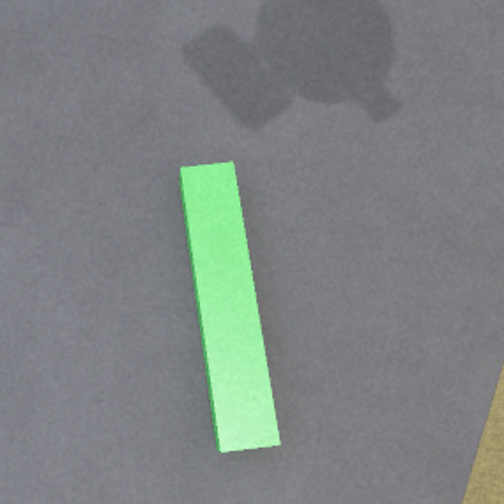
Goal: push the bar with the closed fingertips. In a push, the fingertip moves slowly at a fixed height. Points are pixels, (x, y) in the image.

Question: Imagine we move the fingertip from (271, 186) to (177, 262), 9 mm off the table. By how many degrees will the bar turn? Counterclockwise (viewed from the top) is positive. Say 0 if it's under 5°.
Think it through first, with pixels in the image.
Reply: In the image, it goes mostly left.
The center of mass is at (225, 301).
The push's line passes above the center of mass.
Pushing left, above the center of mass, turns it counterclockwise.
Answer: 31
